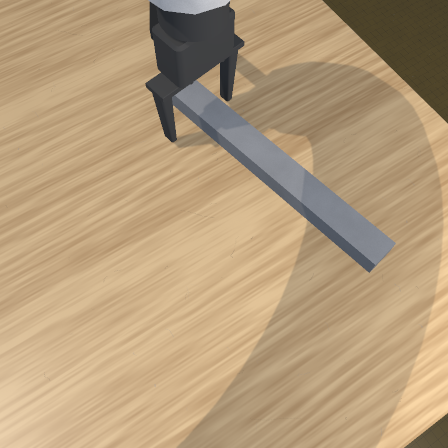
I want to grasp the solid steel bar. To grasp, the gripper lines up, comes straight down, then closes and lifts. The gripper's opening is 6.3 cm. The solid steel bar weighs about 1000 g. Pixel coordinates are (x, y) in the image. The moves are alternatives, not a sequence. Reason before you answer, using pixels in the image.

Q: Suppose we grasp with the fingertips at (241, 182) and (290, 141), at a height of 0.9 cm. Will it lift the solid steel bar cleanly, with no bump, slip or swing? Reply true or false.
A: Way in: clear.
The fingers overlap it by 0.9 cm from their tips.
Width at the pads: 2.6 cm
Once gripped, the pads press on it head-on.
Weight: about 1000 g
Center of mass: (266, 161), 0.0 cm horizontally from the middle of where it's gripped
The pads can hold that.
Answer: true

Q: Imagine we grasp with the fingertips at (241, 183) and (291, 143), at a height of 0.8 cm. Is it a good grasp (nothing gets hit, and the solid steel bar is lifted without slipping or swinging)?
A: Way in: clear.
The fingers overlap it by 1.0 cm from their tips.
Width at the pads: 2.6 cm
Once gripped, the pads press on it head-on.
Weight: about 1000 g
Center of mass: (266, 161), 0.0 cm horizontally from the middle of where it's gripped
The pads can hold that.
Answer: Yes

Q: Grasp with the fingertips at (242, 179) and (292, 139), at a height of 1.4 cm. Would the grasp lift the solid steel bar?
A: Way in: clear.
The fingers overlap it by 0.5 cm from their tips.
Width at the pads: 2.7 cm
Once gripped, the pads press on it head-on.
Weight: about 1000 g
Center of mass: (266, 161), 0.1 cm horizontally from the middle of where it's gripped
The pads can hold that.
Answer: Yes.

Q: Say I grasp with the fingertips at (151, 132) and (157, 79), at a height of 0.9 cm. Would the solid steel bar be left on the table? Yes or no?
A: Way in: clear.
The fingers overlap it by 1.0 cm from their tips.
They only catch its edge, so the first finger pushes it aside.
Answer: Yes

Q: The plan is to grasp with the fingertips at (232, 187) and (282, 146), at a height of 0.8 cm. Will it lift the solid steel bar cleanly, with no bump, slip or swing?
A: Way in: clear.
The fingers overlap it by 1.0 cm from their tips.
Width at the pads: 2.7 cm
Once gripped, the pads press on it head-on.
Weight: about 1000 g
Center of mass: (266, 161), 0.2 cm horizontally from the middle of where it's gripped
The pads can hold that.
Answer: Yes
